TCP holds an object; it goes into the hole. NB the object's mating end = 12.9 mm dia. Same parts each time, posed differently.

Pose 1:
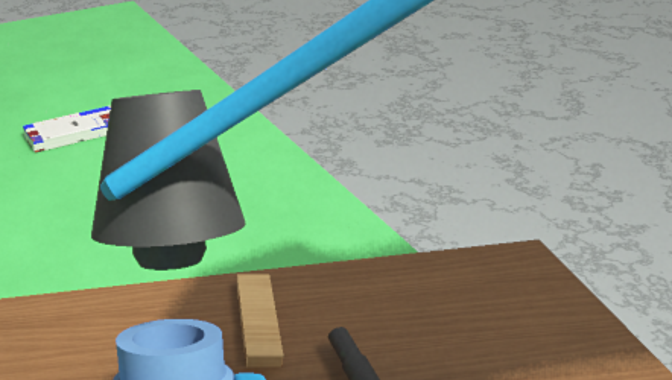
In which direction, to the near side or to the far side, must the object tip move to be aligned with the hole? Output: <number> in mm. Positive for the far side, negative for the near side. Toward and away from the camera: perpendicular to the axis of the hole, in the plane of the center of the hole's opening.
2

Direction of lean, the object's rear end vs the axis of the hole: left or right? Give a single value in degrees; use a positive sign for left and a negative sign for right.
0

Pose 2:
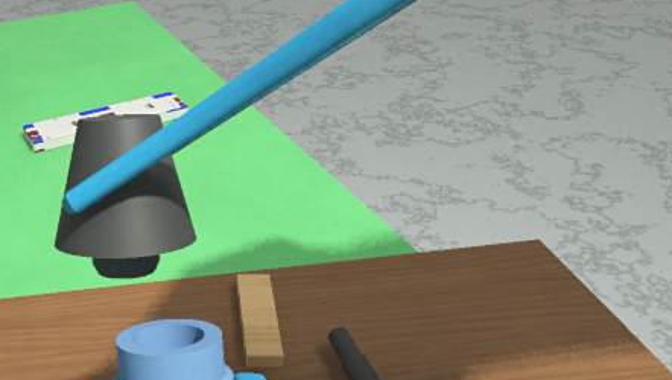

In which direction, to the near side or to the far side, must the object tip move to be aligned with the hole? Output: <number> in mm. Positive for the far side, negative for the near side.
-8

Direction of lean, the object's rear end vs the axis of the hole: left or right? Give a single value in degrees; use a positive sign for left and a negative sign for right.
-3
